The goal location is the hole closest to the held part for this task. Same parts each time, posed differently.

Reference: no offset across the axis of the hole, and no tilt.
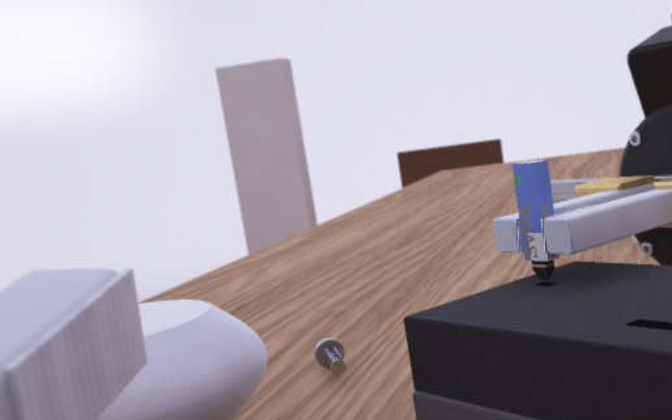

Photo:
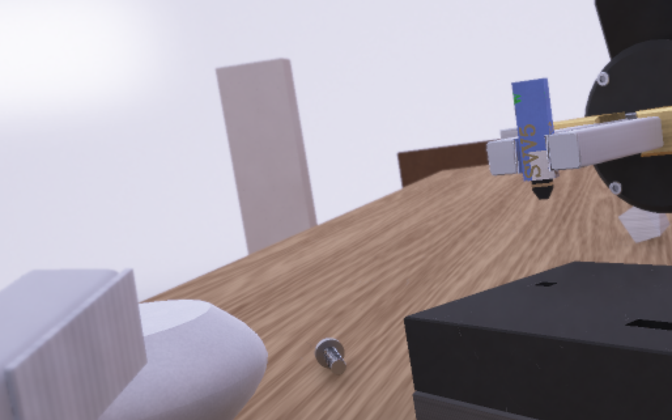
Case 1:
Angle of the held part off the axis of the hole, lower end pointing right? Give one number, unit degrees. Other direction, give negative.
0
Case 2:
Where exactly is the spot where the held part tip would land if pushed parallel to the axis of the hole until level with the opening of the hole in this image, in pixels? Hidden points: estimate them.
[554, 281]
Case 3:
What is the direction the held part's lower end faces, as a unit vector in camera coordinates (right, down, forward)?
[0.13, 0.98, 0.14]

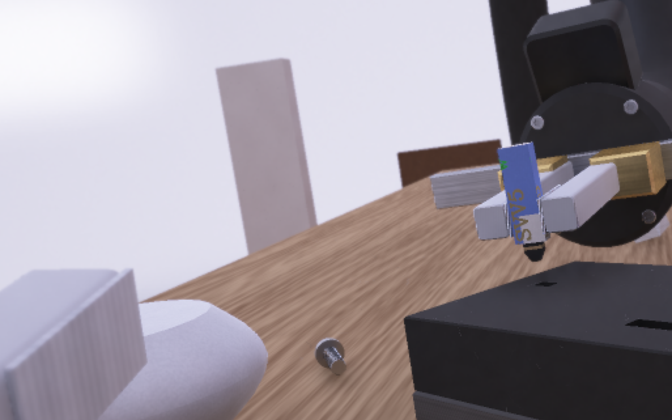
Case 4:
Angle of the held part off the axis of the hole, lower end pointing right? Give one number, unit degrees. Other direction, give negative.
3
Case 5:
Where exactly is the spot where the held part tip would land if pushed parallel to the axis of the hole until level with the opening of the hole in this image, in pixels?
[539, 283]
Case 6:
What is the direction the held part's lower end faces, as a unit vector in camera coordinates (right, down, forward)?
[0.19, 0.97, 0.15]

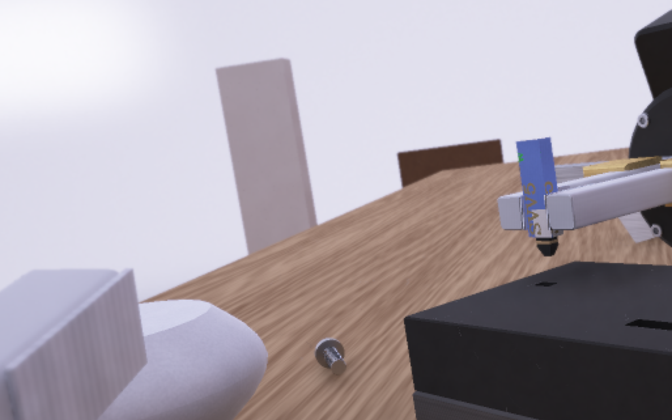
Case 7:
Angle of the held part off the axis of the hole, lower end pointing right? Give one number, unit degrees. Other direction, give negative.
1
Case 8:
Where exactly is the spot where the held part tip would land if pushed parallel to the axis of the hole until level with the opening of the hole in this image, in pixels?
[552, 281]
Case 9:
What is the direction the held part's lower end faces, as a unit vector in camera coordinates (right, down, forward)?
[0.14, 0.98, 0.13]

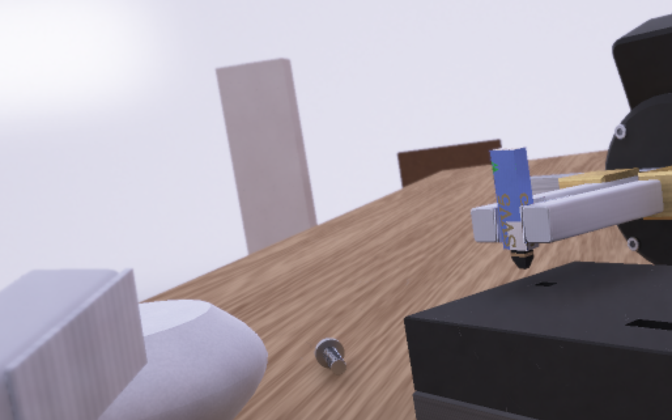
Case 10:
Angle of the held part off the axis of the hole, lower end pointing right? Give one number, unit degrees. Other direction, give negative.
0
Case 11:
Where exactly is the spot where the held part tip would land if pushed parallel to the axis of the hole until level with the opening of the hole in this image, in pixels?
[527, 290]
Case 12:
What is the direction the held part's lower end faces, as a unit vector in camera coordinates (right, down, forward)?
[0.14, 0.97, 0.18]

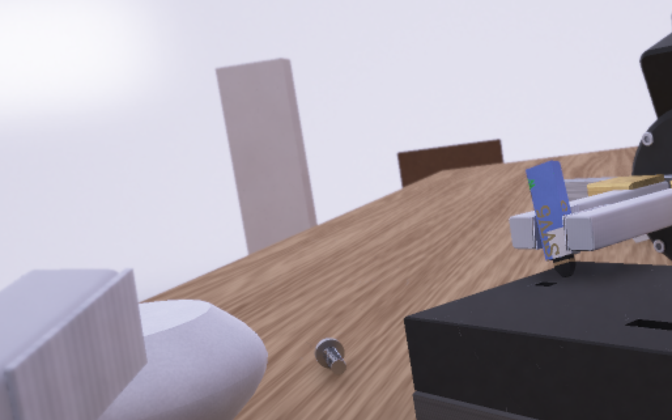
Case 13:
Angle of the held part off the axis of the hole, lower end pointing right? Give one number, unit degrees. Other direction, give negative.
5
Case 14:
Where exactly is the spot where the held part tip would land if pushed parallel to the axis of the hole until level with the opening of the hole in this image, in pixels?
[567, 278]
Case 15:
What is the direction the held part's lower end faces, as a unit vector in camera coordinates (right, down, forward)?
[0.21, 0.97, -0.14]

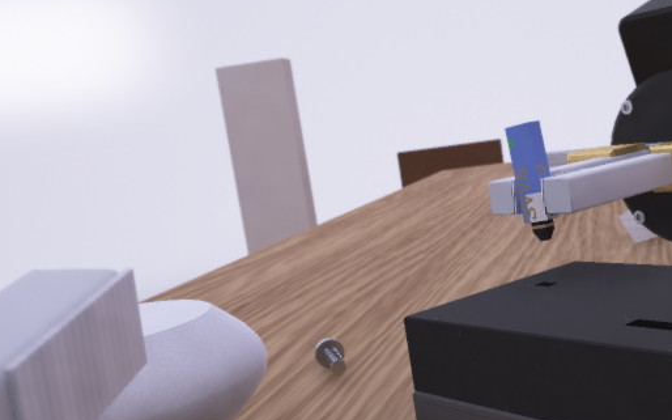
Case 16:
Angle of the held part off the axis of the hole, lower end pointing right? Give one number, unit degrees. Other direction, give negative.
4
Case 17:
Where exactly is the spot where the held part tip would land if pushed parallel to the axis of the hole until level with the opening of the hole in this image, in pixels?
[551, 282]
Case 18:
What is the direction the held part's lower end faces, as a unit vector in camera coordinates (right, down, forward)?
[0.21, 0.98, 0.06]

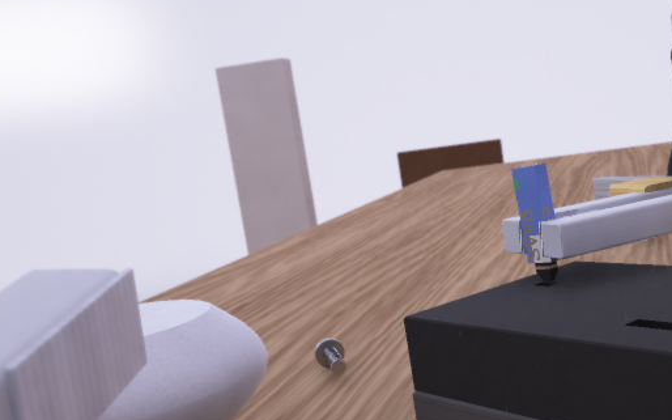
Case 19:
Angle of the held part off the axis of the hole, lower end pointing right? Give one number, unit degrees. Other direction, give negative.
3
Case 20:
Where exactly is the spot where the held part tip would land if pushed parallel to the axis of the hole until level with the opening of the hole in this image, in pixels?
[549, 281]
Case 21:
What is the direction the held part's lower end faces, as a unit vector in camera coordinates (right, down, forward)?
[0.18, 0.98, 0.08]
